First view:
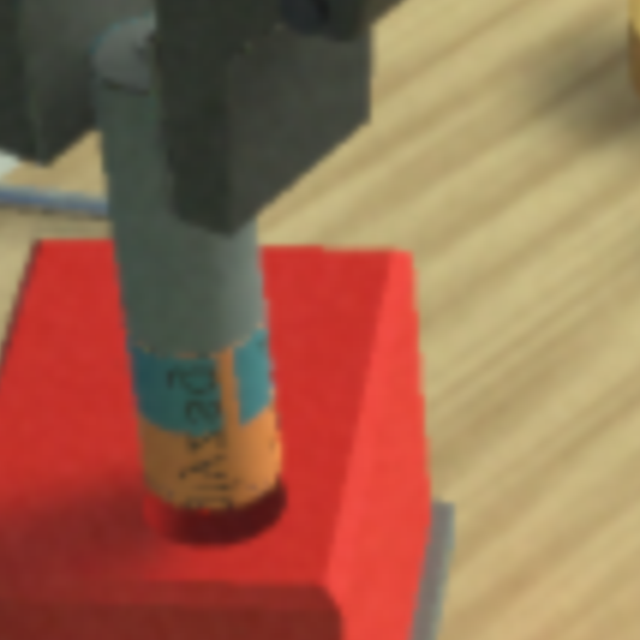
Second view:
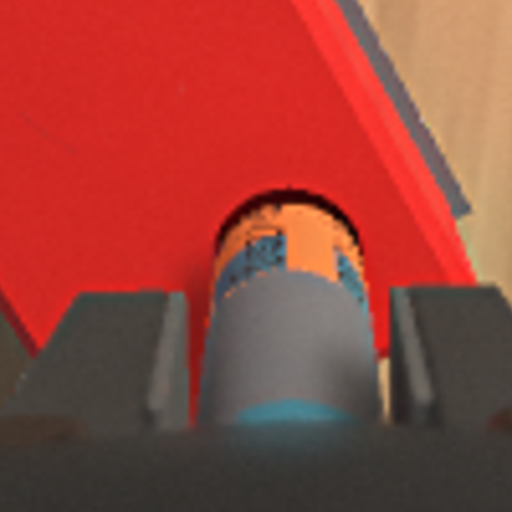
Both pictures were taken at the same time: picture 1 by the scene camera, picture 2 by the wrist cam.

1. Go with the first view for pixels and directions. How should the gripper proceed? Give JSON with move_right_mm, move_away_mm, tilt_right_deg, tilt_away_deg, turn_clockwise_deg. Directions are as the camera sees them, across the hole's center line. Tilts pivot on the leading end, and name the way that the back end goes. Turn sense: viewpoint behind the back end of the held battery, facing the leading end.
{"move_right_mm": -0.1, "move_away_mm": 0.0, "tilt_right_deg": 0, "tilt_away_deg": 0, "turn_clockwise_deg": 0}
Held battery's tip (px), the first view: (212, 469)
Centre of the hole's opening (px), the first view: (215, 501)
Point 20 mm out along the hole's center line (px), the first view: (196, 345)
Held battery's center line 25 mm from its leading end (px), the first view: (188, 269)
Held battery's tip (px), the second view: (288, 274)
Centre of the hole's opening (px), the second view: (287, 261)
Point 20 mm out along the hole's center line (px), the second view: (288, 333)
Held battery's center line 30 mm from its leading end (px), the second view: (290, 398)
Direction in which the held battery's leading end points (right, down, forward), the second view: [-0.02, -0.25, 0.97]
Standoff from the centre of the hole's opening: 4 mm
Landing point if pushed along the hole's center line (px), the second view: (288, 260)
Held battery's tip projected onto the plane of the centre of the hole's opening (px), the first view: (216, 501)
